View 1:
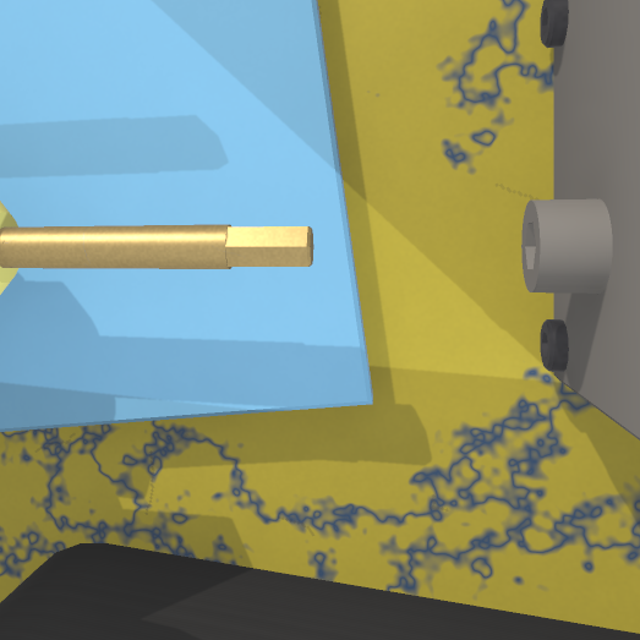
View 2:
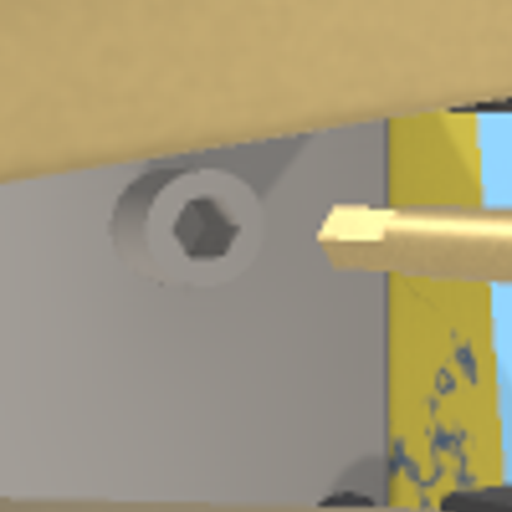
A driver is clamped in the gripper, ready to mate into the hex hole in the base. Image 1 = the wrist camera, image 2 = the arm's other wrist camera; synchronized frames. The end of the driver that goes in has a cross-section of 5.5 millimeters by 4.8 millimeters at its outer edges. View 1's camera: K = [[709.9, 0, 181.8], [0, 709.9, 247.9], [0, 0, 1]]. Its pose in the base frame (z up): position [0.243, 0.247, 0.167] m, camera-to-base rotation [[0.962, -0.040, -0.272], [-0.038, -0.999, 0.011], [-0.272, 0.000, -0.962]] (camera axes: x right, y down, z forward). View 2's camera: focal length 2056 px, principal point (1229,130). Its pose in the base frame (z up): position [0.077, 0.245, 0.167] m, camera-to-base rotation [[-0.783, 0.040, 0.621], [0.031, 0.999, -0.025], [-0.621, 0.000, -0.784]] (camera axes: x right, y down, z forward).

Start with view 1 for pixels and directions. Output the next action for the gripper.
It's lined up and straight, so push it straight in.
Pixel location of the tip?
(311,246)
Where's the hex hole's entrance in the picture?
(530,246)
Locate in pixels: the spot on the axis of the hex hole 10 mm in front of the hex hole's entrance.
(434,246)
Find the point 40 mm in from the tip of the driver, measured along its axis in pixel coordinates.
(12,247)
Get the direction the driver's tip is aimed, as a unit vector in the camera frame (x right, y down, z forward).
[0.96, 0.00, -0.27]
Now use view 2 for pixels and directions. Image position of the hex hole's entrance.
(206,228)
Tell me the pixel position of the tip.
(348,236)
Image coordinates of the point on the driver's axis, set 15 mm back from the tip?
(451,242)
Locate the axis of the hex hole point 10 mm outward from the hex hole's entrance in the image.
(263,231)
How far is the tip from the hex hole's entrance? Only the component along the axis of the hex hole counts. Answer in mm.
24 mm
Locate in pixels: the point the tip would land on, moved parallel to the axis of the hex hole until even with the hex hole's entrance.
(206,227)
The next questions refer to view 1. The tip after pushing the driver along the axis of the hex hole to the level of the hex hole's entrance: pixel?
(530,246)
